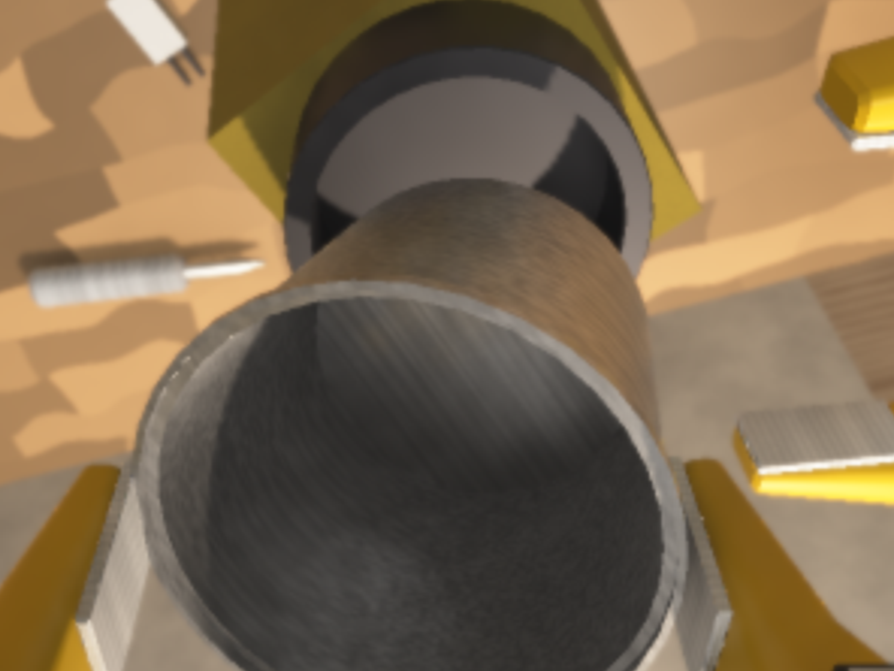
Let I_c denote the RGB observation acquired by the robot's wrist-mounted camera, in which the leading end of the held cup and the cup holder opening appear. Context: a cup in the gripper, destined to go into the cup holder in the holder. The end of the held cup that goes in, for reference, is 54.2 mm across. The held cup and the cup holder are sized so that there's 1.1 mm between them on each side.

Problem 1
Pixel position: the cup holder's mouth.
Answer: (467, 237)
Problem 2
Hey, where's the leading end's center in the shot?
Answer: (475, 349)
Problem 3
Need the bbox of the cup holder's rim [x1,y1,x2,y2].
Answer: [310, 77, 625, 367]
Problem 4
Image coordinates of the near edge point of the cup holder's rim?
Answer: (450, 79)
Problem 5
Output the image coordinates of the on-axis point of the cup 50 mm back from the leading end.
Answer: (402, 530)
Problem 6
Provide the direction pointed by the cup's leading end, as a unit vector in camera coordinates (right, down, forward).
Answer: [0.23, -0.55, 0.81]
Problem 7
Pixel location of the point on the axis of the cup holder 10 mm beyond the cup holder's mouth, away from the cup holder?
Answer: (470, 265)
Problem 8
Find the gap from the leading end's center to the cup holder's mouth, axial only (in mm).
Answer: 30.7 mm
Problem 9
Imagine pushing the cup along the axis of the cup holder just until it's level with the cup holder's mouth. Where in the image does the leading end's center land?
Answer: (465, 253)
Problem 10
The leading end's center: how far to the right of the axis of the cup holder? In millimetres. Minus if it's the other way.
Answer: -0.7
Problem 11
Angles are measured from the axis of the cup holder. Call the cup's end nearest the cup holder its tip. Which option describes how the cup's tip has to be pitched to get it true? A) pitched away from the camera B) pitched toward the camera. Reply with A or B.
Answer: B
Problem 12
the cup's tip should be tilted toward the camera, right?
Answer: yes
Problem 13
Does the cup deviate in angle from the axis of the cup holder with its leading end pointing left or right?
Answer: right
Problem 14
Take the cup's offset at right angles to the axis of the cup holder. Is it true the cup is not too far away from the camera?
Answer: No
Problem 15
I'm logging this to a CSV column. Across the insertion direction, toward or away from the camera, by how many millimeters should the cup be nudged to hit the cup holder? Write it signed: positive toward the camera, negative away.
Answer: 3.0
